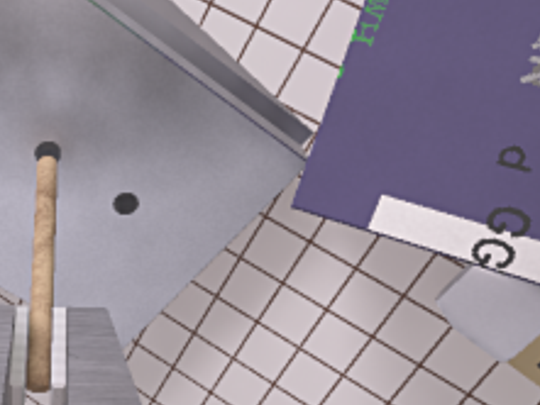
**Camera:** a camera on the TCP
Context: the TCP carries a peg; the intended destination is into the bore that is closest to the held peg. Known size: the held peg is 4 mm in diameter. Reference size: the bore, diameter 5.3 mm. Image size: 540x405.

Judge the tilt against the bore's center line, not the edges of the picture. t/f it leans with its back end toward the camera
false

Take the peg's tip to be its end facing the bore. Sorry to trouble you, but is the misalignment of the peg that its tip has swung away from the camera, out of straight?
No

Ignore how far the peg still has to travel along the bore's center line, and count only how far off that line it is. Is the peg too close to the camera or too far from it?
Too far
